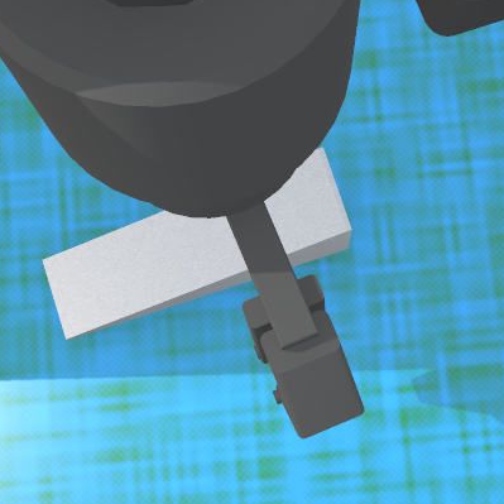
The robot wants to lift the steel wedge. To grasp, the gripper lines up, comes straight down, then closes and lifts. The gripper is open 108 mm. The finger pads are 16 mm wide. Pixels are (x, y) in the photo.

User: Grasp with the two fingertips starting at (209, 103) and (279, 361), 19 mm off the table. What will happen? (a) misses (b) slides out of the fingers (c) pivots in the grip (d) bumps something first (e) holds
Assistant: e
